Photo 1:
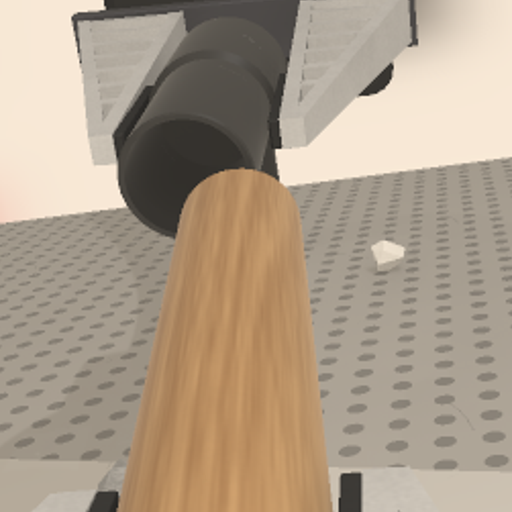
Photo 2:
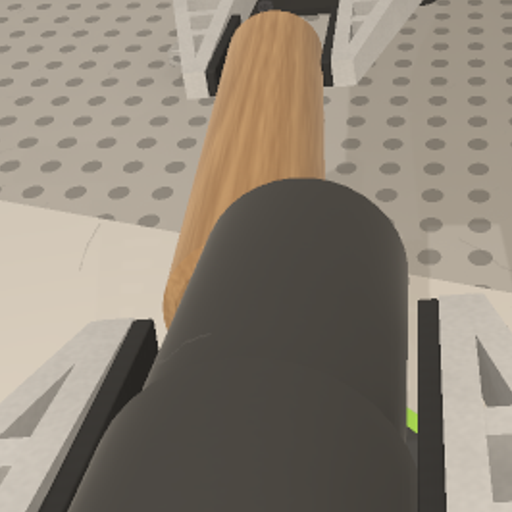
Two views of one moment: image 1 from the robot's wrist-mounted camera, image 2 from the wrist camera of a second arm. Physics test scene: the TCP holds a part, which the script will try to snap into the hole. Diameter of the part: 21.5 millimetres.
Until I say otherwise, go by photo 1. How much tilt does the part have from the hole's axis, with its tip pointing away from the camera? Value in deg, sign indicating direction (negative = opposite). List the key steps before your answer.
Tip at [241, 222]
50 mm back along its center line: [234, 357]
If it were straight, that would be at [200, 378]
The difference has a component of 29.2 px closer to the camera
At about 6.49 px/mm, that's 29.2 / 6.49 = 4.5 mm
Its rear end leans asin(4.5 / 50) = 5° that way, so its tip points farther from the camera
Answer: +5

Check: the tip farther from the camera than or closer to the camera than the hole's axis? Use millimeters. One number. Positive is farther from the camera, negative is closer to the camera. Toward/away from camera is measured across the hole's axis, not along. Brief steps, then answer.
Photo 1: tip at [241, 222], hole at [186, 178]
Photo 2: tip at [244, 316], hole at [305, 271]
Let g be the gap along the axis, d the offset away from photo 1's camera, and s the offset to the right in photo 1
s ≈ 11.8 mm
In photo 1 it looks 3.7 mm out along the axis: 0.41 g + 0.91 d - 0.07 s = 3.7
In photo 2 it looks -6.9 mm out along the axis: 0.51 g - 0.63 d - 0.58 s = -6.9
Solving: g = 3.9 mm, d = 3.2 mm
Answer: +3.2

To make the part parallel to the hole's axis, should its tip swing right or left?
Right
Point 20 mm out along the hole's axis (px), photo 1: [166, 224]
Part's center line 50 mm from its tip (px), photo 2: [264, 146]
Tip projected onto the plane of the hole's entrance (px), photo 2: [239, 334]
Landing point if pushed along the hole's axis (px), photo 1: [243, 213]

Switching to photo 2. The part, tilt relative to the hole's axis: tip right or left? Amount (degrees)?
Right, 6 degrees

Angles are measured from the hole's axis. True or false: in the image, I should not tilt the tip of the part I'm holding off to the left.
False
